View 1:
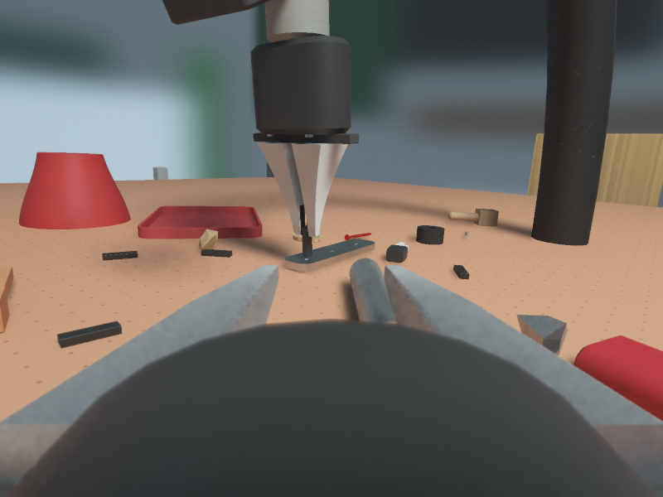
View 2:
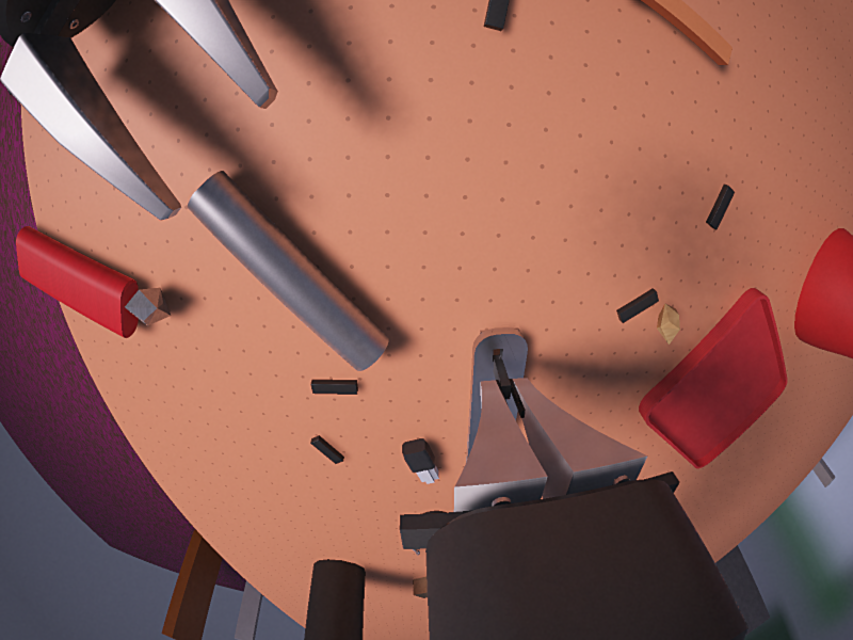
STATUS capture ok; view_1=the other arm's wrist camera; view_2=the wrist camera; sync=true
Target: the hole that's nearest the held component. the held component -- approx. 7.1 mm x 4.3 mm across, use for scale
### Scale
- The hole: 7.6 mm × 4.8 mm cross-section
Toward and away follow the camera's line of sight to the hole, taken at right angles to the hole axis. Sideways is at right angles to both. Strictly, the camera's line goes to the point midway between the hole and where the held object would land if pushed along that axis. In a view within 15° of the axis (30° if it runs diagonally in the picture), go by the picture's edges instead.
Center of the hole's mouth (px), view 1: [303, 259]
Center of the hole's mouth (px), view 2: [497, 355]
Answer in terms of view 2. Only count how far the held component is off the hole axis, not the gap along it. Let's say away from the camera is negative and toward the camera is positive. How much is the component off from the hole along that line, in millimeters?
-4.5 mm
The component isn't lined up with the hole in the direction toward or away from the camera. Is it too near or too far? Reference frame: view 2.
Too far
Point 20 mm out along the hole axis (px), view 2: [506, 382]
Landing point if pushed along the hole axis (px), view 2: [497, 363]
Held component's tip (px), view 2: [497, 365]
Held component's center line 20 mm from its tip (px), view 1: [307, 232]
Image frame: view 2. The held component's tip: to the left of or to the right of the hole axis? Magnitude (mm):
Left, 1.5 mm
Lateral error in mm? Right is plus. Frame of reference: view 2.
-1.5 mm
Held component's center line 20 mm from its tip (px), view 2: [504, 387]
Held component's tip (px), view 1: [307, 256]
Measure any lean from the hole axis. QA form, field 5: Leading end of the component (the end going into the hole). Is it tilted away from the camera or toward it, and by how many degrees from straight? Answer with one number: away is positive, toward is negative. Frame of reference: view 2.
10°
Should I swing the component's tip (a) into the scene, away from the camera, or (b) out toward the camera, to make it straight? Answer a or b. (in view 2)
b
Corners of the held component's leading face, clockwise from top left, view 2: [493, 359], [502, 358], [501, 371], [493, 372]
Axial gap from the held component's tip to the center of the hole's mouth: 1.8 mm
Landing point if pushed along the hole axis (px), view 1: [307, 258]
